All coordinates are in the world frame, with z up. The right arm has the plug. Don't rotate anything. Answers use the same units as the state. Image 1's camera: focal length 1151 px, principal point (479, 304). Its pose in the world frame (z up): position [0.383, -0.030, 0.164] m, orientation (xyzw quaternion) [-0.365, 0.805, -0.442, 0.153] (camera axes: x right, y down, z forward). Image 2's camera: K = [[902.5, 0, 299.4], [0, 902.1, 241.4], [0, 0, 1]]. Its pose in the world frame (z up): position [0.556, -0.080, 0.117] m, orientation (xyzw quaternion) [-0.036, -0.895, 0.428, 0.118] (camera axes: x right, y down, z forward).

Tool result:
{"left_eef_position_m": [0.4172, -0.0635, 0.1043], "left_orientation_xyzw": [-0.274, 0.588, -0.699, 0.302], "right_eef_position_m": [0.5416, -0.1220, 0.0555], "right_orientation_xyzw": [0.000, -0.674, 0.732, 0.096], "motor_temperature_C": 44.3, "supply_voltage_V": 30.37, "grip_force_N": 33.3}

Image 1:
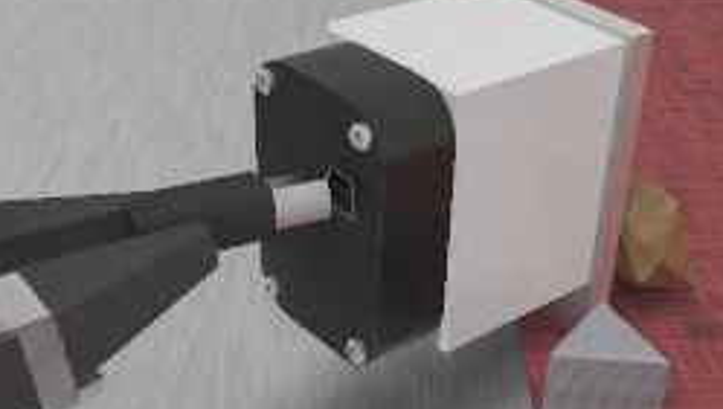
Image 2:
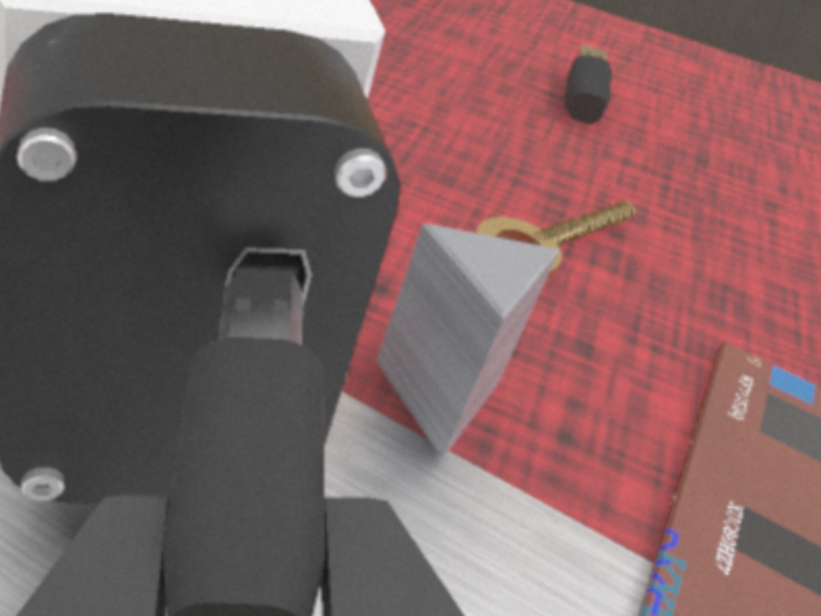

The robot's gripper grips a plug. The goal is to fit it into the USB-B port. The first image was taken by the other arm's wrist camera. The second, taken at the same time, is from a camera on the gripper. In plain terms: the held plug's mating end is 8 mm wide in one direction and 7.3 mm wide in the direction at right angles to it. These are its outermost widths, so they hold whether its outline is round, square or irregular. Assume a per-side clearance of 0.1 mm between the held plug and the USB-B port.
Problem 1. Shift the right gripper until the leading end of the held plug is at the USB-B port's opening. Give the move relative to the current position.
[-0.0012, -0.0034, -0.0007]

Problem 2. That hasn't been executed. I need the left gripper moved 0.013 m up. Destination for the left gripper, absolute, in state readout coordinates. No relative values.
[0.4172, -0.0635, 0.1173]
